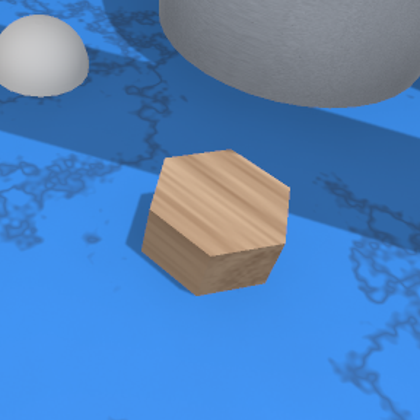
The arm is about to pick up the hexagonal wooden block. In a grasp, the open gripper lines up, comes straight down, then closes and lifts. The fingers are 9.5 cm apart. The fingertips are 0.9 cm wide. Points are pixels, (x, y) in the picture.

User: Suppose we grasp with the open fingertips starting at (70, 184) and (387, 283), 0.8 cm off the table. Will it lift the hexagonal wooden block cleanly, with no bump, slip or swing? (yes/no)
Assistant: yes
